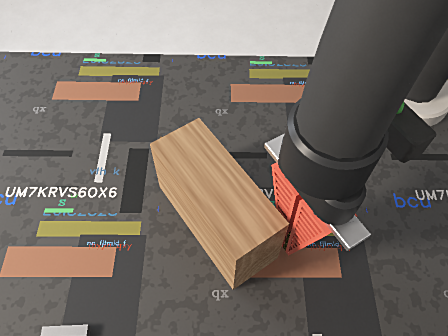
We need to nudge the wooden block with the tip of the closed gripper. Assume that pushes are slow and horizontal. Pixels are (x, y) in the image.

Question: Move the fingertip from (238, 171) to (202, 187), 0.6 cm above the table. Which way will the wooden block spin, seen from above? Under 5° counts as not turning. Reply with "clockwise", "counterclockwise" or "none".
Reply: counterclockwise

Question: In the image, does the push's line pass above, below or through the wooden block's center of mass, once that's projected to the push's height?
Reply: Above it

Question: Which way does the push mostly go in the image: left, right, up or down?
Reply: left
